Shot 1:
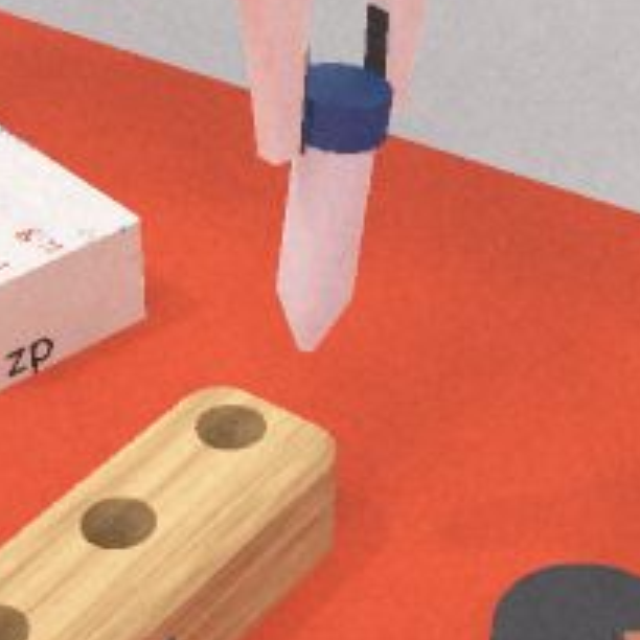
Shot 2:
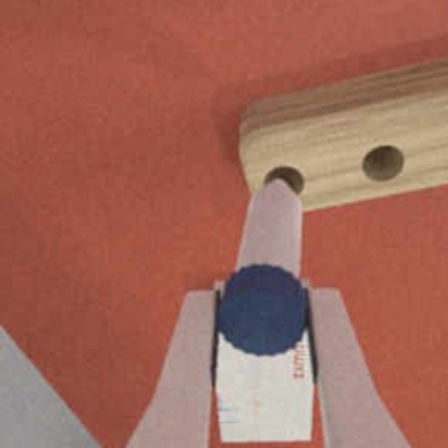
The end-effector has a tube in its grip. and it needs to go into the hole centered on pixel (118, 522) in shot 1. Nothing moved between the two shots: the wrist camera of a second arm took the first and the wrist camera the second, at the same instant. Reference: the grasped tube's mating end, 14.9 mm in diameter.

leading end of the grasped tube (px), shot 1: (306, 346)
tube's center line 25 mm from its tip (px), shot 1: (321, 240)
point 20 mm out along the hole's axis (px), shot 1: (112, 447)
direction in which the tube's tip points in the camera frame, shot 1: [-0.13, 0.83, 0.54]
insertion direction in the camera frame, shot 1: [-0.03, 0.81, 0.58]
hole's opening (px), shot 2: (383, 163)
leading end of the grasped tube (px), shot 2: (278, 184)
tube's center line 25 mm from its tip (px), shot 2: (272, 233)
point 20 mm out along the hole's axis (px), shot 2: (396, 194)
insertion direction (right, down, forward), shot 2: [0.00, -0.55, 0.83]
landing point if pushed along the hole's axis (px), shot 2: (274, 135)
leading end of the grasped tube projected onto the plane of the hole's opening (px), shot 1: (305, 466)
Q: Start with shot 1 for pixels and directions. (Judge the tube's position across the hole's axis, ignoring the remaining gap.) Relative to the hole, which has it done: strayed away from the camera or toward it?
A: away
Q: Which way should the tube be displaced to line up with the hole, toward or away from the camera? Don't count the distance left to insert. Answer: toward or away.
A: toward
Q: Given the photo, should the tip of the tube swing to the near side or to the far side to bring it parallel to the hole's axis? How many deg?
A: far side, 2°
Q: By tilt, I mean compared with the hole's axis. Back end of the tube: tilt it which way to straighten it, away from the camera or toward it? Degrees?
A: Toward the camera, 2°
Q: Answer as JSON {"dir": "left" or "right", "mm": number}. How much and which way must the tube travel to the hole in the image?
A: {"dir": "left", "mm": 38.8}
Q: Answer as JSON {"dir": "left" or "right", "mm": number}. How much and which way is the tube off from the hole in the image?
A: {"dir": "right", "mm": 38.8}
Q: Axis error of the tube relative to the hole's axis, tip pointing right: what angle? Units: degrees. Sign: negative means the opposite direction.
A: -6
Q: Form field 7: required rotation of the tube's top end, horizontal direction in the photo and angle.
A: Left, 6°
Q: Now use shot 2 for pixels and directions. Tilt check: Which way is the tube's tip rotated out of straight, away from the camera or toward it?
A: The tip is rotated 4° away from the camera.
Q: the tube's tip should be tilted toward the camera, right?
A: yes
